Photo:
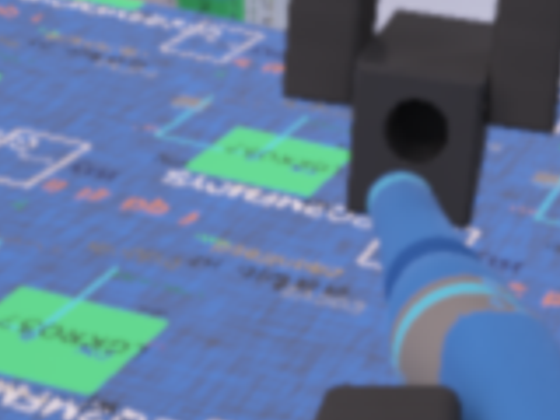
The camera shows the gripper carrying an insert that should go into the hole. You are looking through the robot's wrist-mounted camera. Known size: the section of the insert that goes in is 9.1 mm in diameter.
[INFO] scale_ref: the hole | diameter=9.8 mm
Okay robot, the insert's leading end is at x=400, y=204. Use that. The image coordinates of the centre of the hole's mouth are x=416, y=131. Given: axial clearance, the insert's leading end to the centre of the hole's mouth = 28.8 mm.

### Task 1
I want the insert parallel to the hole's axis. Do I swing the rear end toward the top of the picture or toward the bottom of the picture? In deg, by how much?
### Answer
up, 3°
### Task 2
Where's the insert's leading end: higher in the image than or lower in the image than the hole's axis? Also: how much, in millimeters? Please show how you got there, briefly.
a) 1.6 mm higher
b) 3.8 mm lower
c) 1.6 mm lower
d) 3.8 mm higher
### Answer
Tip at x=400, y=204, hole at x=416, y=131
Gap along the axis ≈ 28.8 mm
Pushed straight in, it lands at x=418, y=157
Its miss has a component of 25.6 px toward the bottom of the picture
Scale that way ≈ 6.72 px/mm
Offset = 25.6 / 6.72 = 3.8 mm
So: b
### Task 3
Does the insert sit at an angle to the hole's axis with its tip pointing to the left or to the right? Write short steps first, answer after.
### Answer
Tip at x=400, y=204
50 mm back along its center line: x=462, y=346
If it were straight, that would be at x=352, y=328
The difference has a component of 107.7 px to the right
At about 9.76 px/mm, that's 107.7 / 9.76 = 11.0 mm
Its rear end leans asin(11.0 / 50) = 13° that way, so its tip points to the left
So: left
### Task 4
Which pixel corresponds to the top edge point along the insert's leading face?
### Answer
x=398, y=172
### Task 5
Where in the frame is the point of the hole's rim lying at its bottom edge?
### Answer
x=417, y=164
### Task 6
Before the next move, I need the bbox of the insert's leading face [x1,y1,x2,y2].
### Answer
[368, 172, 432, 236]
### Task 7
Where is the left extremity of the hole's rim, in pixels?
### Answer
x=384, y=131
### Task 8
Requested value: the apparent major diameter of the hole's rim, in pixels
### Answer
67 px
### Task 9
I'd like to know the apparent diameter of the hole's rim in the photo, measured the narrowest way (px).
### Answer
63 px
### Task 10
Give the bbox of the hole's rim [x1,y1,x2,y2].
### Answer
[384, 98, 448, 164]
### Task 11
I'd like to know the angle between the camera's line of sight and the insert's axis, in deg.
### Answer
18°
